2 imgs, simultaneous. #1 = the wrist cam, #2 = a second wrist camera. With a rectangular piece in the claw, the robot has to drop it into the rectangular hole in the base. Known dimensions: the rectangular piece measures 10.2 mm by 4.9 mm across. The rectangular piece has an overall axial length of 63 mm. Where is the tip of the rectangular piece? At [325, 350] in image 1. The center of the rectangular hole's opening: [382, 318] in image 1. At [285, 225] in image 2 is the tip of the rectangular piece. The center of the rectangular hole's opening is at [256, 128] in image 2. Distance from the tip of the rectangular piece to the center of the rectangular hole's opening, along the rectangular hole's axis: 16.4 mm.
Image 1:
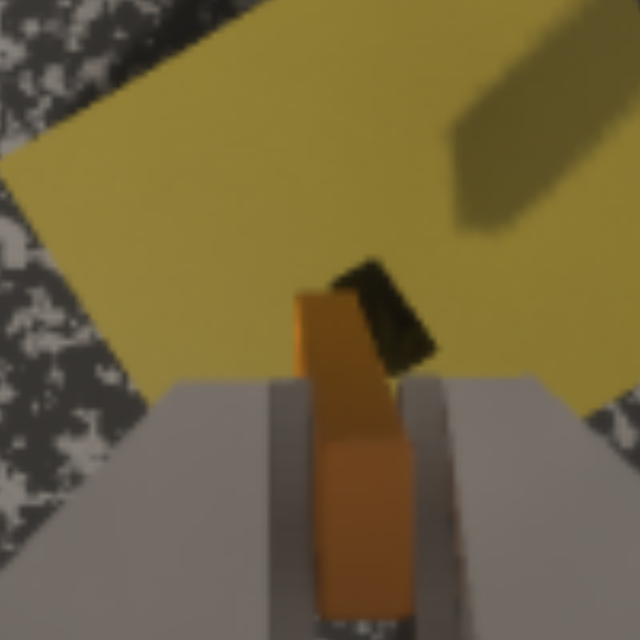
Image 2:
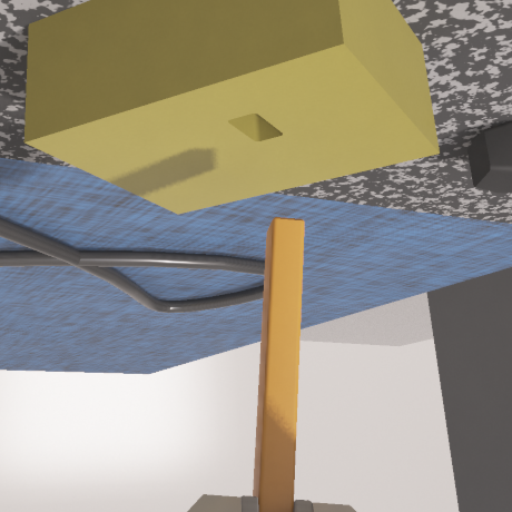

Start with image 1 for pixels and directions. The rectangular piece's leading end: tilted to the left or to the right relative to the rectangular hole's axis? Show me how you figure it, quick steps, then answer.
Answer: Leading end at [325, 350]
50 mm back along its center line: [354, 482]
If it were straight, that would be at [249, 538]
The difference has a component of 103.7 px to the right
At about 17.68 px/mm, that's 103.7 / 17.68 = 5.9 mm
Its tail end leans asin(5.9 / 50) = 7° that way, so its leading end points to the left
Final answer: Left
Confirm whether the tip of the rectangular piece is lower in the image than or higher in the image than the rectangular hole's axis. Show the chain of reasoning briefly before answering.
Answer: Leading end at [325, 350], rectangular hole at [382, 318]
Gap along the axis ≈ 16.4 mm
Pushed straight in, it lands at [342, 309]
Its miss has a component of 9.0 px toward the top of the picture
Scale that way ≈ 10.72 px/mm
Offset = 9.0 / 10.72 = 0.8 mm
Final answer: Higher
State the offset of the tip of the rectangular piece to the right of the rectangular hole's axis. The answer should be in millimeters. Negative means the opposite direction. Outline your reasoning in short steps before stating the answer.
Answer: Leading end at [325, 350], rectangular hole at [382, 318]
Gap along the axis ≈ 16.4 mm
Pushed straight in, it lands at [342, 309]
Its miss has a component of 40.6 px to the left
Scale that way ≈ 11.5 px/mm
Offset = 40.6 / 11.5 = 3.5 mm
Final answer: -3.5
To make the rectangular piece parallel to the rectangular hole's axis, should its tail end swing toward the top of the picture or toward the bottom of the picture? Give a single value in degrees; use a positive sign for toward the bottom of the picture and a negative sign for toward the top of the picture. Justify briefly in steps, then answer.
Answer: Leading end at [325, 350]
50 mm back along its center line: [354, 482]
If it were straight, that would be at [249, 538]
The difference has a component of 56.4 px toward the top of the picture
At about 15.79 px/mm, that's 56.4 / 15.79 = 3.6 mm
Its tail end leans asin(3.6 / 50) = 4° that way, so its leading end points toward the bottom of the picture
Final answer: 4
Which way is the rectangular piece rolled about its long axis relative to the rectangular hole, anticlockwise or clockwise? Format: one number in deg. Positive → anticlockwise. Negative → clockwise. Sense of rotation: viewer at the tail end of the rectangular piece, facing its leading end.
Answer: -32
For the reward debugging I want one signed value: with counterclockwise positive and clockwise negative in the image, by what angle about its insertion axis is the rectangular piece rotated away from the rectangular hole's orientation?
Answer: -32°
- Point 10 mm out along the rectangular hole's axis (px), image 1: [375, 343]
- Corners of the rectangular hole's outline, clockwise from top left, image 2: [226, 120], [255, 112], [284, 134], [256, 142]
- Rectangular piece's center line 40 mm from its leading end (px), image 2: [272, 499]
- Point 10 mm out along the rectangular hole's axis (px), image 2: [260, 185]
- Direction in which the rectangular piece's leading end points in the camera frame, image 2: [0.07, -0.95, 0.30]
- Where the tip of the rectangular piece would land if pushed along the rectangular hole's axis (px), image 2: [276, 129]
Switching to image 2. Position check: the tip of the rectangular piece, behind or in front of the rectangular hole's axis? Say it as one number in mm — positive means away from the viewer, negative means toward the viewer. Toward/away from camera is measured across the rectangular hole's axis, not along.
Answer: 1.3
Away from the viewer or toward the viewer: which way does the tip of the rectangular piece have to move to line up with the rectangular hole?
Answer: Toward
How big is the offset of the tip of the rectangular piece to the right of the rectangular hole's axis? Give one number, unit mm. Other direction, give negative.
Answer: 3.4
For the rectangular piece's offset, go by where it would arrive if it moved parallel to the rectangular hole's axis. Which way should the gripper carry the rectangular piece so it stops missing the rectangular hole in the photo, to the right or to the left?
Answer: It should carry it to the left.
